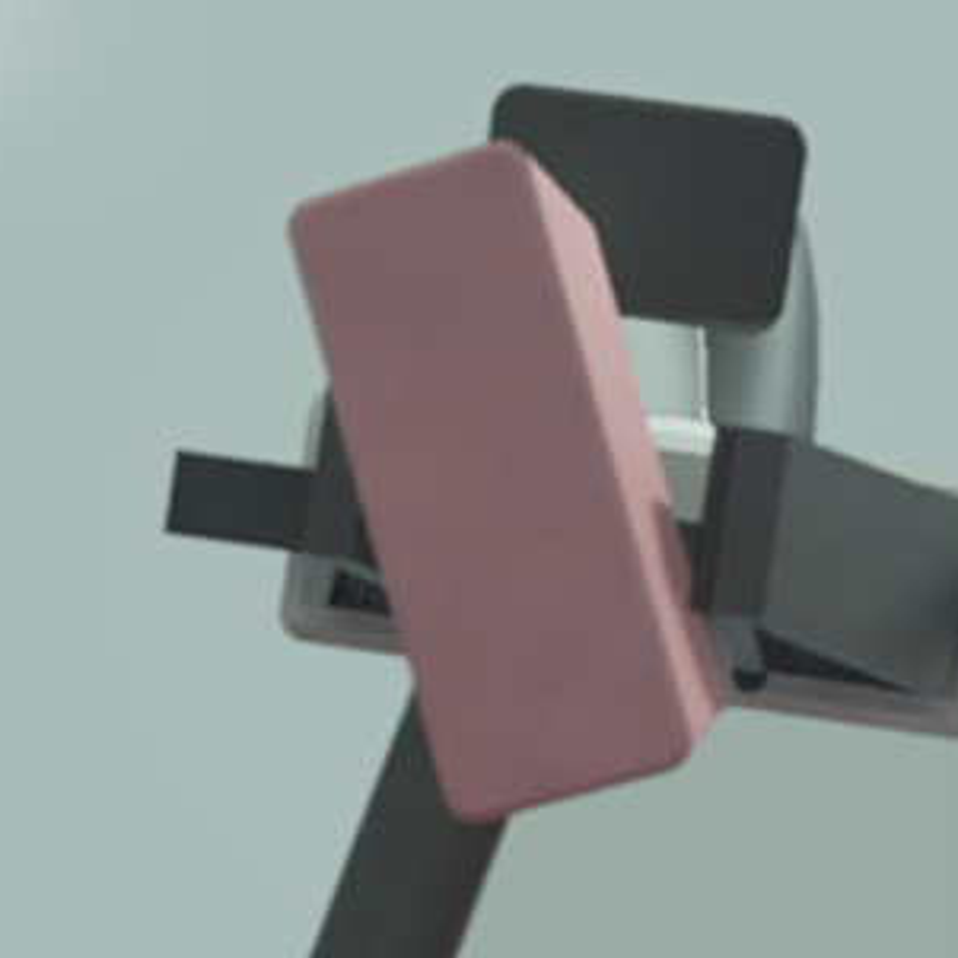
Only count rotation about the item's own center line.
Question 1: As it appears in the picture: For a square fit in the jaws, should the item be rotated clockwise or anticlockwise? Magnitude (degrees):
clockwise, 24°
